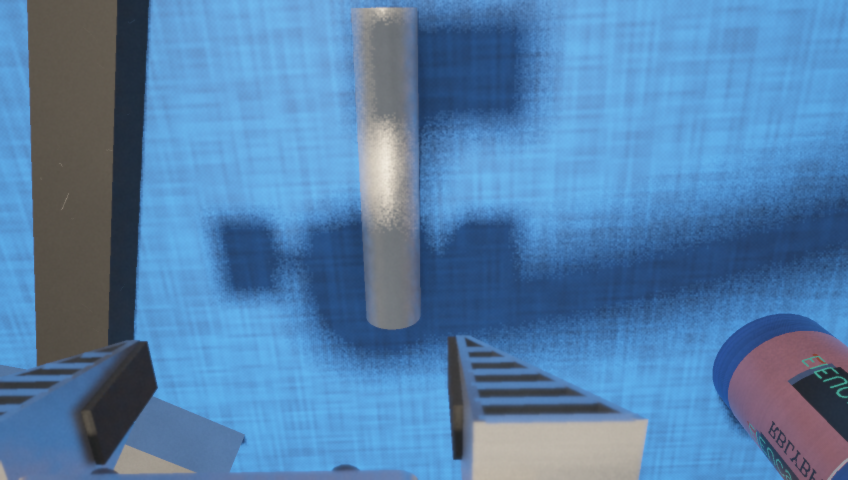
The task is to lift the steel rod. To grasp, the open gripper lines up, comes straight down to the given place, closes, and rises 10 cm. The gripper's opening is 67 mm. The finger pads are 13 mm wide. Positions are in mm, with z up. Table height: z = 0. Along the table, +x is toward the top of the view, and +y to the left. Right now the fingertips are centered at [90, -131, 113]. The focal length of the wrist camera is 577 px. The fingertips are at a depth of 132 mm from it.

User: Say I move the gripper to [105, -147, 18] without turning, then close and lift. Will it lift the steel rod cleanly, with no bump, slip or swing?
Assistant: No.

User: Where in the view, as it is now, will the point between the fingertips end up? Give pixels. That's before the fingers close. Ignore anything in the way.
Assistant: [390, 182]

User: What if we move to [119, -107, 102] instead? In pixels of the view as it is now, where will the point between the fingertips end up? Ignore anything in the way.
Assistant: [194, 226]

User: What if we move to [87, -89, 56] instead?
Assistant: [204, 269]

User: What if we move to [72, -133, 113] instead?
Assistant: [315, 427]

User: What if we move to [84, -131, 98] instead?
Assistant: [313, 349]
